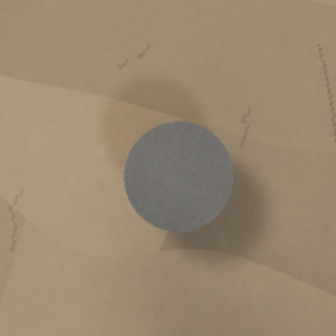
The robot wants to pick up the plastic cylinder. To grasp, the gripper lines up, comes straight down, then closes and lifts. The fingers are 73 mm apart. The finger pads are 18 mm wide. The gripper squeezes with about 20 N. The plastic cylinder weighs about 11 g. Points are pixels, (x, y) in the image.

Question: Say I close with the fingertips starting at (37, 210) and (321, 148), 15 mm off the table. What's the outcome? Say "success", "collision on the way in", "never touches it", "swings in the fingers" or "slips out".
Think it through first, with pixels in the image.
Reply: Way in: clear.
The fingers overlap it by 6 mm from their tips.
Width at the pads: 26 mm
Once gripped, the pads press on it head-on.
Weight: about 11 g
Center of mass: (179, 176), 1 mm horizontally from the middle of where it's gripped
The pads can hold that.
Answer: success
